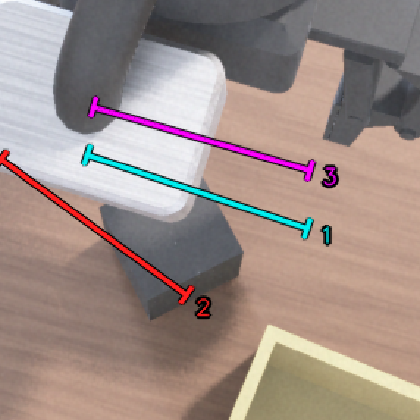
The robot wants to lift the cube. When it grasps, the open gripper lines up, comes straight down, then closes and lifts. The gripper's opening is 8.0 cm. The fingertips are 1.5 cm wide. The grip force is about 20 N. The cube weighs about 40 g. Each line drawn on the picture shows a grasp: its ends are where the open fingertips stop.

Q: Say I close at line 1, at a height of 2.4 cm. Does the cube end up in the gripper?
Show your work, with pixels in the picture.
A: Open fingertips: (87, 154) and (307, 228)
Way in: clear.
The fingers overlap it by 1.2 cm from their tips.
They meet a corner or a slope.
That's too steep for friction to hold.
Answer: No.
